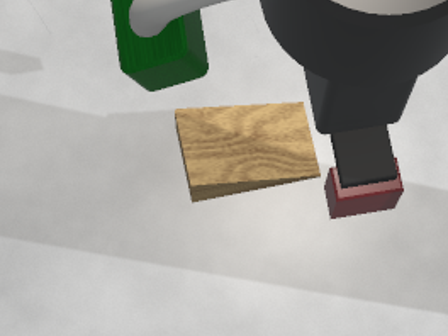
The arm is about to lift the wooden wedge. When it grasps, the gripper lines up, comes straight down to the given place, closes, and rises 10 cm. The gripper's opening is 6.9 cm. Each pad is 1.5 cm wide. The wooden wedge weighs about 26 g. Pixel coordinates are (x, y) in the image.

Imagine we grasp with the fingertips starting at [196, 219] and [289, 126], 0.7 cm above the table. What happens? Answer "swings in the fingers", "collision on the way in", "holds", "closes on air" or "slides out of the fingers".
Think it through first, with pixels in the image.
Way in: a finger hits the wooden wedge at [280, 116].
Answer: collision on the way in
